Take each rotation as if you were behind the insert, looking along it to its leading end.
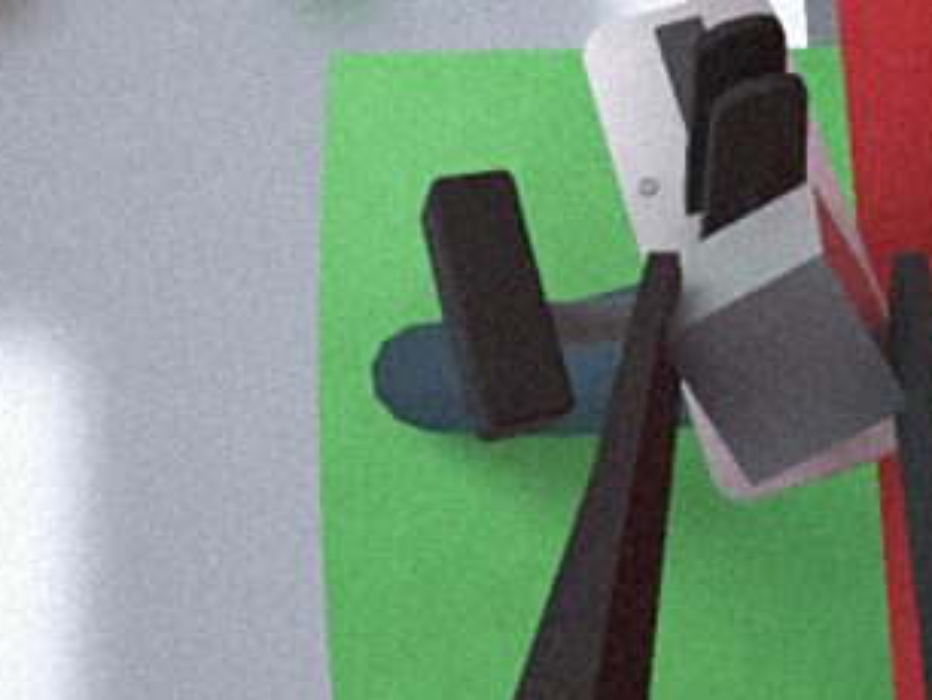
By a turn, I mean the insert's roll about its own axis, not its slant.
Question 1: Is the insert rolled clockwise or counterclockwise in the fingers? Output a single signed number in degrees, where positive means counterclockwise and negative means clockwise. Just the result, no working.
30
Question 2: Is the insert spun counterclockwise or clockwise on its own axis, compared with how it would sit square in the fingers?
counterclockwise
